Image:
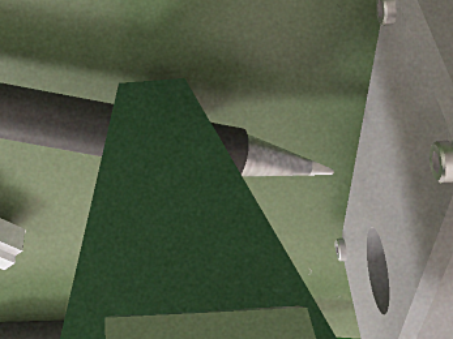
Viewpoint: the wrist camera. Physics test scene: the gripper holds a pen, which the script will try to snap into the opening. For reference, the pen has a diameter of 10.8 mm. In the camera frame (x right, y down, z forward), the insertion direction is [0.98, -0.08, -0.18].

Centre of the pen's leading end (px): [332, 171]
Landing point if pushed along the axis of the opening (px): [369, 169]

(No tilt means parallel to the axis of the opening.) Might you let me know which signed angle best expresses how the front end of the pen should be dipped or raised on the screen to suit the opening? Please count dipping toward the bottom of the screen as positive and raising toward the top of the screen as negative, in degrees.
-12°

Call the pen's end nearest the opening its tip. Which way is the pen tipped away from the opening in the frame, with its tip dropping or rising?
dropping
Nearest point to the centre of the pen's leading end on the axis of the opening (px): [340, 271]

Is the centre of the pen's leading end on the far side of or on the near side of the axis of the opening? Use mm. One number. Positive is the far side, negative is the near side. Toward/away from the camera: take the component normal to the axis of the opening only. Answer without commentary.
-4.3

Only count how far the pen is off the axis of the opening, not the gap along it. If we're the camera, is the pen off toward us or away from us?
toward us
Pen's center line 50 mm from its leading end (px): [95, 128]
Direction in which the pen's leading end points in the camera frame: [0.98, 0.18, 0.09]

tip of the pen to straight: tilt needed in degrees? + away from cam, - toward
-19°
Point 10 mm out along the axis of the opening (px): [326, 272]
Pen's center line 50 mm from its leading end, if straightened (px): [93, 186]
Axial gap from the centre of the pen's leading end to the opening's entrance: 7.3 mm
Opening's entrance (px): [377, 270]
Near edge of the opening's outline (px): [388, 273]
